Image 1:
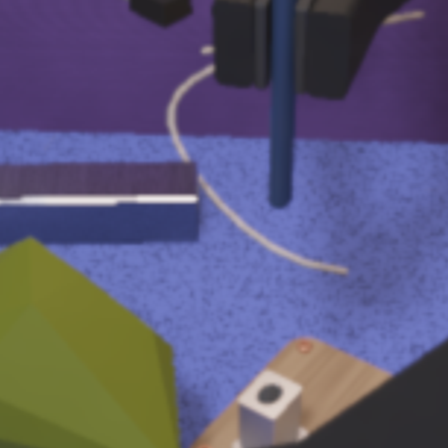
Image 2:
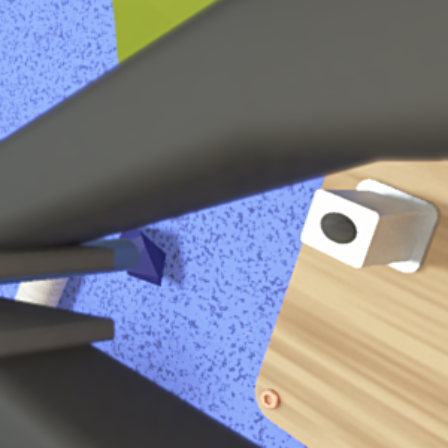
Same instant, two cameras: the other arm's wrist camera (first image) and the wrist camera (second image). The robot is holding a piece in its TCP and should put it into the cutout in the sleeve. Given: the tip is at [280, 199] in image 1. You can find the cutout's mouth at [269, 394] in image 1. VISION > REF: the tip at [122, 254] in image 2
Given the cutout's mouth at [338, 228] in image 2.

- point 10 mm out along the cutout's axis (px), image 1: [269, 366]
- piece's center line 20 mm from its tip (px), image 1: [282, 120]
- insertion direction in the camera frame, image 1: [0.01, 0.65, 0.76]
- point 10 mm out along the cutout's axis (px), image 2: [309, 229]
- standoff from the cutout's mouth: 61.9 mm
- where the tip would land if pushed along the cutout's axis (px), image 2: [341, 239]
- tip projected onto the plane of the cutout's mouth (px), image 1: [278, 393]
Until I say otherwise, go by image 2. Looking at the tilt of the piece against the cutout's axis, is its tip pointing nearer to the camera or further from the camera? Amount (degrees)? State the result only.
0°
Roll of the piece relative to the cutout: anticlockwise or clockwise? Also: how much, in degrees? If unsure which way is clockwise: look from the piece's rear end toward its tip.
21° anticlockwise
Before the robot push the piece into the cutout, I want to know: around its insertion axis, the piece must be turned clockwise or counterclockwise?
Clockwise
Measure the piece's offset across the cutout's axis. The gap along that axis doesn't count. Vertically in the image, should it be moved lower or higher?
Higher
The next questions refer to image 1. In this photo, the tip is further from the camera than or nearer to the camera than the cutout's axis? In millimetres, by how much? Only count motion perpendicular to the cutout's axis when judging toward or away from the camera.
0.1 mm further
